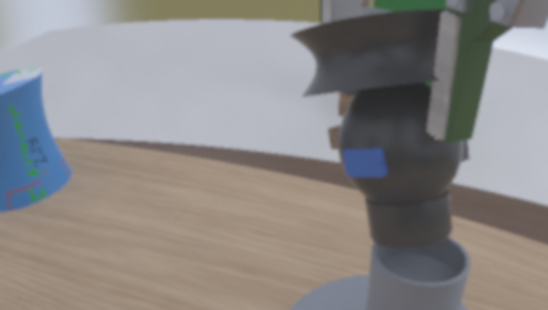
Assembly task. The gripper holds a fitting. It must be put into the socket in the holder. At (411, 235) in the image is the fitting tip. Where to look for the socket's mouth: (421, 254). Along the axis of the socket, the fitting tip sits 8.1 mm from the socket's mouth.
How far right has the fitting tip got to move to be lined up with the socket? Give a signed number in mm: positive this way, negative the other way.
4.4

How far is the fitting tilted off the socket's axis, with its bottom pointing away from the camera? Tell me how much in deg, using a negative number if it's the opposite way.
-15

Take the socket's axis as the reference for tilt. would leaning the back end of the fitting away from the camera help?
no

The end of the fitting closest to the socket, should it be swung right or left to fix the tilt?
It should be swung left.

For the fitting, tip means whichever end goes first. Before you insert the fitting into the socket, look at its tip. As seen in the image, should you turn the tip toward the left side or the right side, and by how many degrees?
The left side, 14 degrees
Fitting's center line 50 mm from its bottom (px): (392, 89)
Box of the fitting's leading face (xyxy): [372, 224, 450, 248]
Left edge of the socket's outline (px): (376, 247)
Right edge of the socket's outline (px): (466, 262)
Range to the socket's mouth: 19.4 cm
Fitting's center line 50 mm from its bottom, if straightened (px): (430, 97)
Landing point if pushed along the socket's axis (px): (408, 254)
